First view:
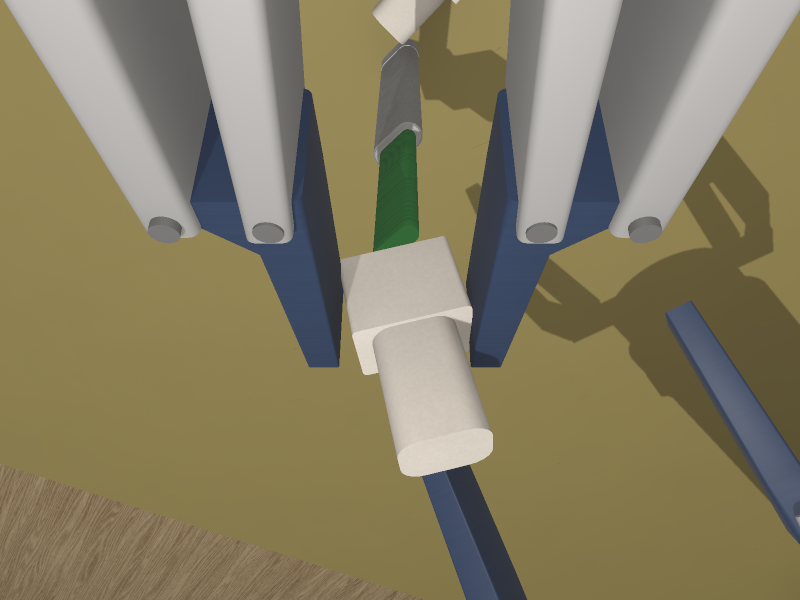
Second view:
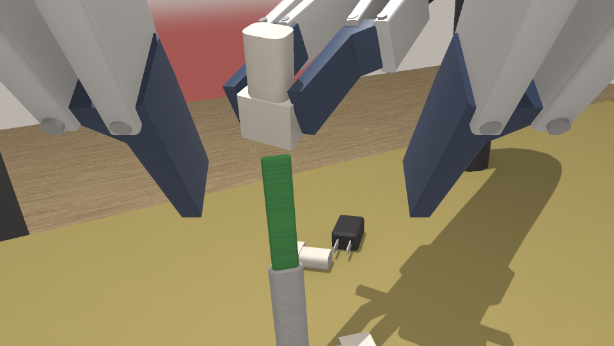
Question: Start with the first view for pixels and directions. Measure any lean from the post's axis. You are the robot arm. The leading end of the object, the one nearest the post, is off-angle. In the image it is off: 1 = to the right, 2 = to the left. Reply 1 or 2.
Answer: 2
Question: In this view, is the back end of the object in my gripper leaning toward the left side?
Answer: No
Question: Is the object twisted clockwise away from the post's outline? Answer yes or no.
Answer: Yes
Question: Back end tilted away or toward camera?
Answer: away
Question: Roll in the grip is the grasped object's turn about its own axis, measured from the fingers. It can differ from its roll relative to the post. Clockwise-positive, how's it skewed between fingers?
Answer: -6°
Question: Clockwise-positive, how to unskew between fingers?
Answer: +6°
